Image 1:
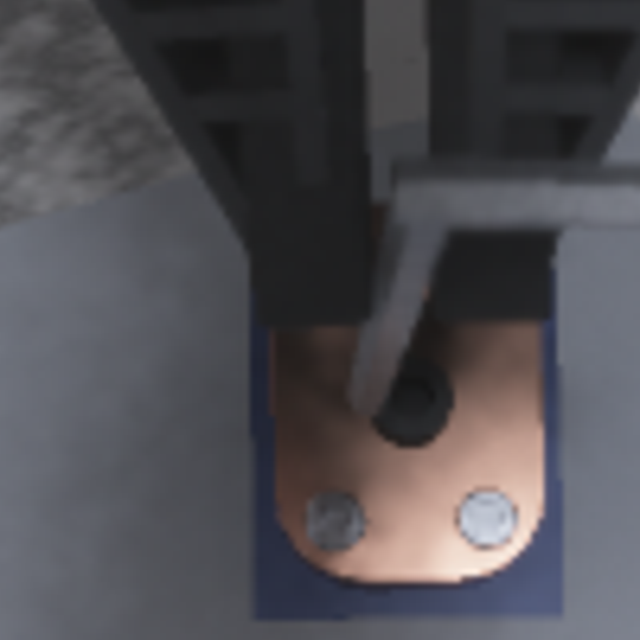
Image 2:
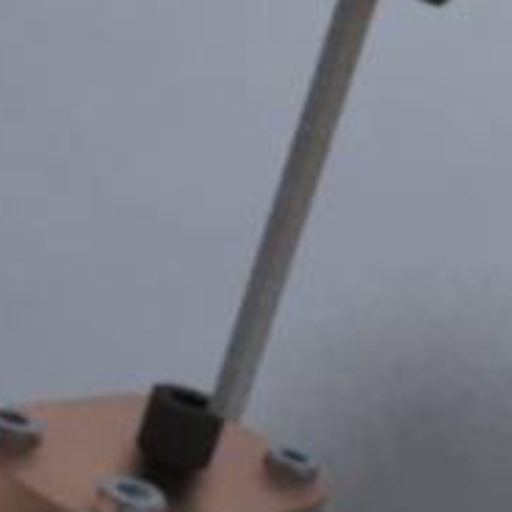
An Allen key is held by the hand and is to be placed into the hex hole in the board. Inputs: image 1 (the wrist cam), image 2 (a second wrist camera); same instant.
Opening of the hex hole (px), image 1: (412, 397)
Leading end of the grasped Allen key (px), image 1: (367, 397)
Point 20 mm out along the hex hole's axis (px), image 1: (419, 343)
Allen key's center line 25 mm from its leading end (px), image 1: (384, 339)
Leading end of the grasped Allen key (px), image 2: (224, 415)
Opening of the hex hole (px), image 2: (190, 400)
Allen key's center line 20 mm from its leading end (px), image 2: (291, 204)
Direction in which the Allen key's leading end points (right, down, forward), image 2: [-0.33, 0.90, 0.28]
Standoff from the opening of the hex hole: 0.2 mm
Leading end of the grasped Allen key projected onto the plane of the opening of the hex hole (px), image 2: (223, 418)
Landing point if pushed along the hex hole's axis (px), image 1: (367, 397)

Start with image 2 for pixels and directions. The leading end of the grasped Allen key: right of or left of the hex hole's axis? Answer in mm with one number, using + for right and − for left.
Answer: +3.4

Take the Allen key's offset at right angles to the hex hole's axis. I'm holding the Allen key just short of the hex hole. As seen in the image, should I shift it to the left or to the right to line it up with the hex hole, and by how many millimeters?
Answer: To the left, 3.4 mm

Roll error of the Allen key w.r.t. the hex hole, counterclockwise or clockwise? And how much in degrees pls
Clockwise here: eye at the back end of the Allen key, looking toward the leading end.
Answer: Hard to tell from this view: somewhere between 23° clockwise and 10° counterclockwise. A closer look or another angle would help.

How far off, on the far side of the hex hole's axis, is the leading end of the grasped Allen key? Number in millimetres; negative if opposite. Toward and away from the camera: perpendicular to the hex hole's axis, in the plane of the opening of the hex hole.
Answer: -2.0

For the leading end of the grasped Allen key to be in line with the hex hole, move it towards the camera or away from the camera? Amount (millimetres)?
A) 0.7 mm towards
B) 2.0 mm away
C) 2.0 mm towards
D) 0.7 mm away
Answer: B

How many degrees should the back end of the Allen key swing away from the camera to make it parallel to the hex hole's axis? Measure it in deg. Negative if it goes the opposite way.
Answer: -3

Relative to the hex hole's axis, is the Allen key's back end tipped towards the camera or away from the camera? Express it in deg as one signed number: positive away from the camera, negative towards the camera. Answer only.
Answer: +3
